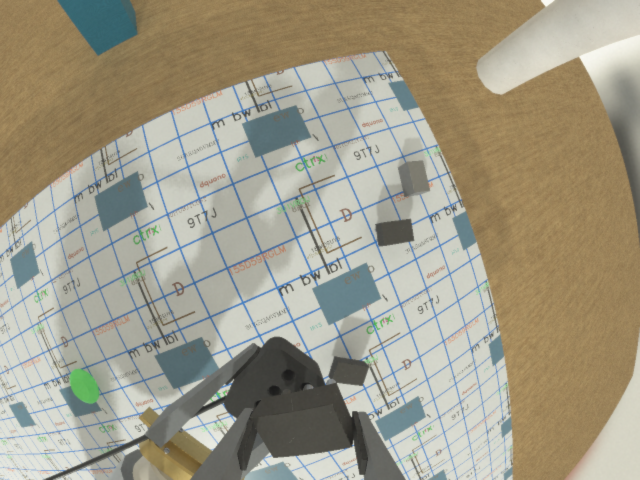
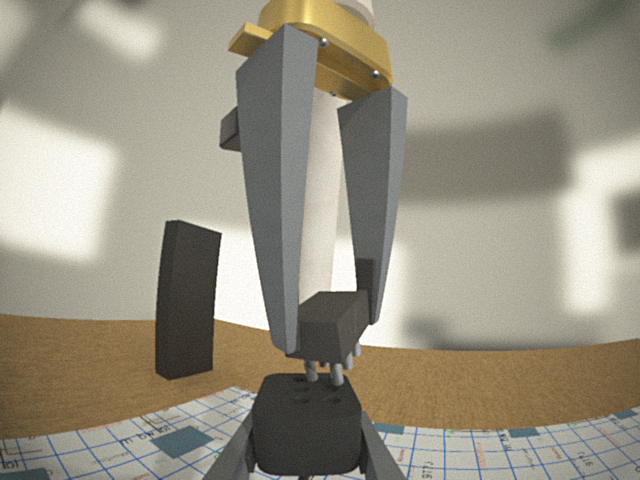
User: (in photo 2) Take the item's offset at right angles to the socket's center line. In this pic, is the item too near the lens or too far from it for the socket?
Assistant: Too far

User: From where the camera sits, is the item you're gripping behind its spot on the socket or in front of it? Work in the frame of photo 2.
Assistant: Behind

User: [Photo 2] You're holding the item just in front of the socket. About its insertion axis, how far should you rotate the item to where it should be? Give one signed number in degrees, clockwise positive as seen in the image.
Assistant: -30°

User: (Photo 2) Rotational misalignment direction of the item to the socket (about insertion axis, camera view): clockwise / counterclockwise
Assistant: clockwise

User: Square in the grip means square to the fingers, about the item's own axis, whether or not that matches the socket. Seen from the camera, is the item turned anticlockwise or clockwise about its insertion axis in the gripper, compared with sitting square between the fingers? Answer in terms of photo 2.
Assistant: Anticlockwise

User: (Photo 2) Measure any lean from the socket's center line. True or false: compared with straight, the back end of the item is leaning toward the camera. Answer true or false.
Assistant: true

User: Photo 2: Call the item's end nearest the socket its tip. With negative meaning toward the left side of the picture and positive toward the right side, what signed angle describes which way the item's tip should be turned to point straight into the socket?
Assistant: -8°

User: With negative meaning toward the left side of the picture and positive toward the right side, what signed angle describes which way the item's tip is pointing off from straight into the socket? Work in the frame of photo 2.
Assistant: +8°

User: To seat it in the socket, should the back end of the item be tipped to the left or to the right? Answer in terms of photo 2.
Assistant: right

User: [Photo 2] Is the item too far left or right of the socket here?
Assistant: right

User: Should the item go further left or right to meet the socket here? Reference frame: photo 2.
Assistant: left

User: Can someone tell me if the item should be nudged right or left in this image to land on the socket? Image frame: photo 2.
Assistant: It should be nudged left.
